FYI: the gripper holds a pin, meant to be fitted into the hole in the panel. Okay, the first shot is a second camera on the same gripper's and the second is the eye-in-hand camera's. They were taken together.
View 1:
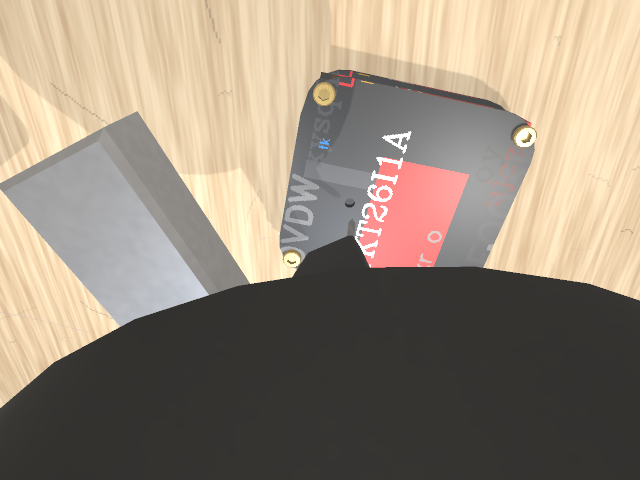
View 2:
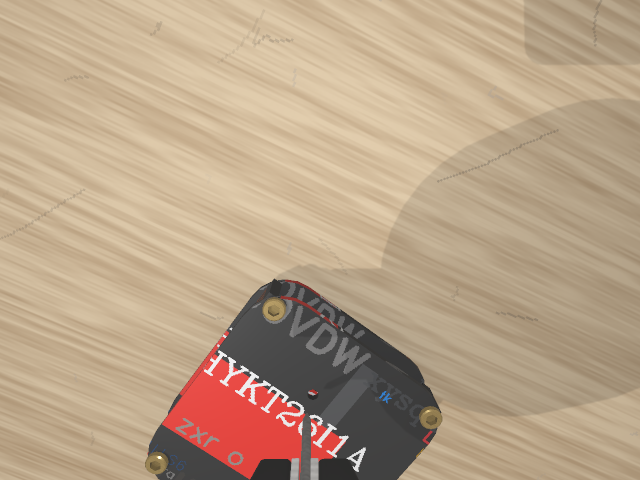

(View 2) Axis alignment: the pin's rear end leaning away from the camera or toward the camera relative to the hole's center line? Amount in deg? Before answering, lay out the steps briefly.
Tip at (307, 413)
20 mm back along its center line: (305, 463)
If it were straight, that would be at (304, 470)
The difference has a component of 6.9 px toward the camera
At about 4.13 px/mm, that's 6.9 / 4.13 = 1.7 mm
Its rear end leans asin(1.7 / 20) = 5° that way, so its tip points away from the camera
Final answer: toward, 5 degrees
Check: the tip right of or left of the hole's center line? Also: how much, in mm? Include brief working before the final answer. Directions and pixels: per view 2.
Tip at (307, 413), hole at (312, 394)
Gap along the axis ≈ 8.8 mm
Pushed straight in, it lands at (307, 394)
Its miss has a component of 5.1 px left
Scale that way ≈ 3.58 px/mm
Offset = 5.1 / 3.58 = 1.4 mm
Final answer: left, 1.4 mm
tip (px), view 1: (352, 219)
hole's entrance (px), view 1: (349, 203)
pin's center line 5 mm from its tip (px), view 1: (351, 227)
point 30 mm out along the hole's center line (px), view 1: (353, 250)
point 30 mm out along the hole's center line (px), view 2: (311, 474)
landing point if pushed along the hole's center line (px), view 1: (351, 206)
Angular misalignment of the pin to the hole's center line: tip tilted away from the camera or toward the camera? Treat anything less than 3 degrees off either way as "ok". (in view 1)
ok
